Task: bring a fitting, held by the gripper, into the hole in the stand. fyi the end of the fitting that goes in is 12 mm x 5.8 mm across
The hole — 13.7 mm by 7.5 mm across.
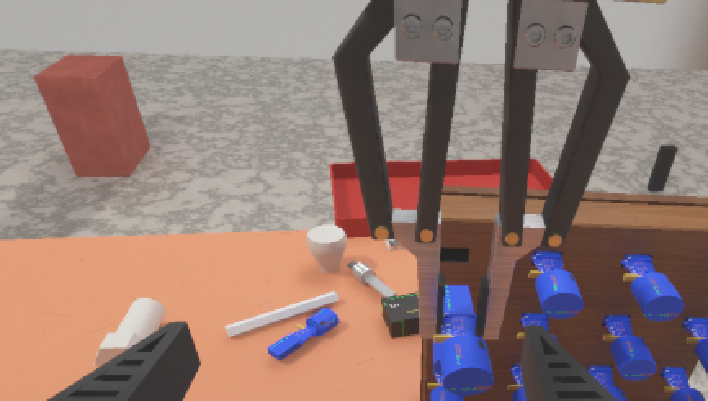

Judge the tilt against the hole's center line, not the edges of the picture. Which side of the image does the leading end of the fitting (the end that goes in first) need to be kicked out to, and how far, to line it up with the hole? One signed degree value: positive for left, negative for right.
-3°
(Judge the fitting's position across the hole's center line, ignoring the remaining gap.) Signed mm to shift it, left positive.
-1.4 mm
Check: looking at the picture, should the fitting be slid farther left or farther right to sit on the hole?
Farther right
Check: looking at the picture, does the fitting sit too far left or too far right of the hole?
Too far left
